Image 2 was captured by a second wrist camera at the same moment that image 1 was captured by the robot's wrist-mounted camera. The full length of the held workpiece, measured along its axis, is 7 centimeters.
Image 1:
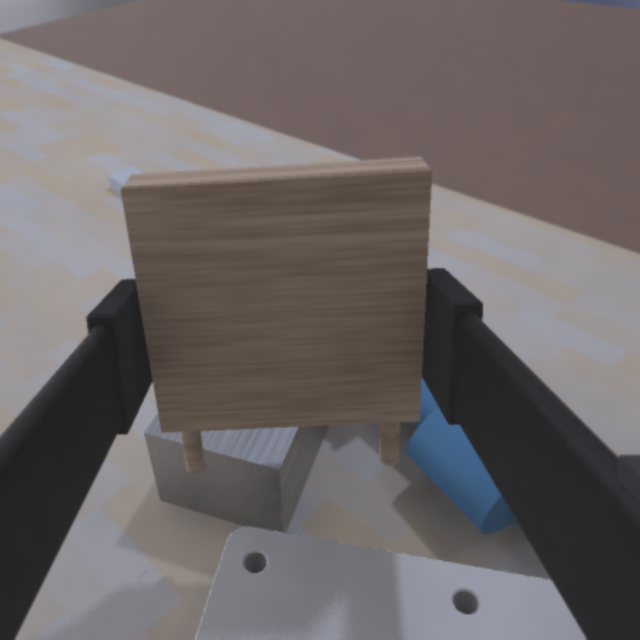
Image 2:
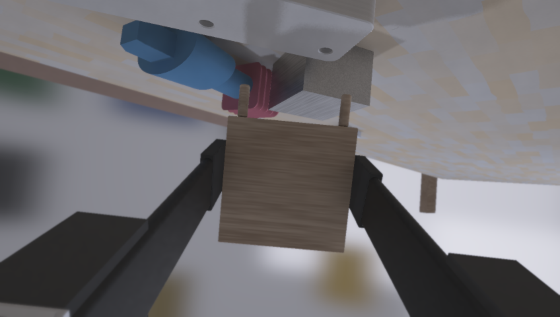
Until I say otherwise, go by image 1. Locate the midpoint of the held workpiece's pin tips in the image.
(292,465)

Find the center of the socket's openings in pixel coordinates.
(356,580)

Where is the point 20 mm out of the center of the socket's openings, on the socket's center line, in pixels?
(359,524)

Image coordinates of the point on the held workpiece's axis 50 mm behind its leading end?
(280,270)

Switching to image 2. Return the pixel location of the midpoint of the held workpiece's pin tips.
(296,89)

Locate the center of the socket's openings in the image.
(268,38)

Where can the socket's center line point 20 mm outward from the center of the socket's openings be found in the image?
(263,91)

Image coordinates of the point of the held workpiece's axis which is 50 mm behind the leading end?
(285,201)

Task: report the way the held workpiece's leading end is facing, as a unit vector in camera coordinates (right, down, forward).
[0.09, -0.99, -0.08]

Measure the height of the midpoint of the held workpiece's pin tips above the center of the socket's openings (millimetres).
11 mm

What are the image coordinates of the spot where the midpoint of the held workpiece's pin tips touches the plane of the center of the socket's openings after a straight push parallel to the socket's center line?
(298,66)

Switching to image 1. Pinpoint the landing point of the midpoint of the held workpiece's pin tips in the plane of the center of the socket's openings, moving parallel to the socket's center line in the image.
(293,494)

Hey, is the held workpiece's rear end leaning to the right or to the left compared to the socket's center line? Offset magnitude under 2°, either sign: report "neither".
neither

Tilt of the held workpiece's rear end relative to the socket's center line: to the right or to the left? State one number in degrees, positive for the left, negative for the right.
1

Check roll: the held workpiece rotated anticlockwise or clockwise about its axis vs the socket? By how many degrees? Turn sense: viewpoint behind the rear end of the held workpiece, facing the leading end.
Anticlockwise, 13°

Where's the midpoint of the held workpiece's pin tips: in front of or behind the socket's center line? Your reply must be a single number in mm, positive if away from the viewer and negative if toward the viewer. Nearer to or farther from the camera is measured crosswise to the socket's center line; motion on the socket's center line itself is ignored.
22

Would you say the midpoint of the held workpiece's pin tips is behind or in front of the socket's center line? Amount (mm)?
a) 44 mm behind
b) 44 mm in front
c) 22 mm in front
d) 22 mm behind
d

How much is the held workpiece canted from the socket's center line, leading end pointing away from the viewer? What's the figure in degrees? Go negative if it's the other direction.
-10

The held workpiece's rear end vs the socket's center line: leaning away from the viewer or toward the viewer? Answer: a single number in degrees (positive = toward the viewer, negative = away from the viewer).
-10

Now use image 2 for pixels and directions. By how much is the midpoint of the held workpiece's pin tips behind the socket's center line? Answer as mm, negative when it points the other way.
23

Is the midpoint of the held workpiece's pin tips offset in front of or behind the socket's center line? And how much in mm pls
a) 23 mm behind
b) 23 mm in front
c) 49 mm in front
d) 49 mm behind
a
